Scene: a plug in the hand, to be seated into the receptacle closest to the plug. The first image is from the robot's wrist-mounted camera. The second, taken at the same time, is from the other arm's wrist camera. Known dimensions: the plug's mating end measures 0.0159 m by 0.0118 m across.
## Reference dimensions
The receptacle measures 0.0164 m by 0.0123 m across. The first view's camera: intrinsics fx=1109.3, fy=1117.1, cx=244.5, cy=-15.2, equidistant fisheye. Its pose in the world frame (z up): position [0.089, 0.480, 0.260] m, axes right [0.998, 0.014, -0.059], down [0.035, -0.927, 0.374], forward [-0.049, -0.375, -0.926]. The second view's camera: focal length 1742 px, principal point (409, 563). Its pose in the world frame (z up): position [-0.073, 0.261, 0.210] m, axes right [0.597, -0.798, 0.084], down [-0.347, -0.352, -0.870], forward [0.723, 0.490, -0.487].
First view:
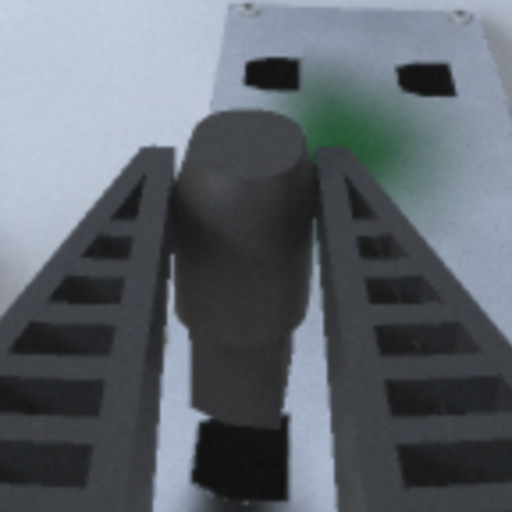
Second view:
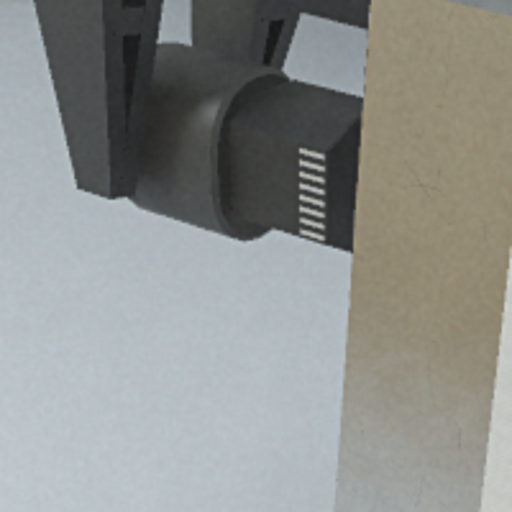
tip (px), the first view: (242, 385)
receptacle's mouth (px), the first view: (241, 454)
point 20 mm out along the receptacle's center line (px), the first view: (243, 342)
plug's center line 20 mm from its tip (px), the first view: (244, 263)
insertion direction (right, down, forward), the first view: [-0.01, 0.93, 0.38]
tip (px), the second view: (360, 185)
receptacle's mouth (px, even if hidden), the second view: (425, 165)
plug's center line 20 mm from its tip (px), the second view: (229, 147)
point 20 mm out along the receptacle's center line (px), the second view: (288, 124)
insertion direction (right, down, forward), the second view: [0.80, 0.35, -0.49]
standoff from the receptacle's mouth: 8.7 mm
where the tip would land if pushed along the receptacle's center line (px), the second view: (420, 204)
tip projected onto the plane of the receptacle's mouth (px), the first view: (241, 431)
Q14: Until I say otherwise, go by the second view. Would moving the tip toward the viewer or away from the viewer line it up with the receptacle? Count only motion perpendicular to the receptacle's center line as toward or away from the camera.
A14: toward
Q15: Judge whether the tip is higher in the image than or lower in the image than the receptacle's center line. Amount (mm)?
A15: 4.2 mm lower
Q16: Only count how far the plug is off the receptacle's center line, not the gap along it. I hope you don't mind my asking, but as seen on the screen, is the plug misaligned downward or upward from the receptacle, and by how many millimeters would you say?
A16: Downward, 4.2 mm
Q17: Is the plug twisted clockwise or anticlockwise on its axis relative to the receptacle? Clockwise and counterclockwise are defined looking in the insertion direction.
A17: clockwise
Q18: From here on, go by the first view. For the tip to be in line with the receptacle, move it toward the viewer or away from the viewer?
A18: toward
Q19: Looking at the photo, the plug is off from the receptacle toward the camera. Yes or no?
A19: No
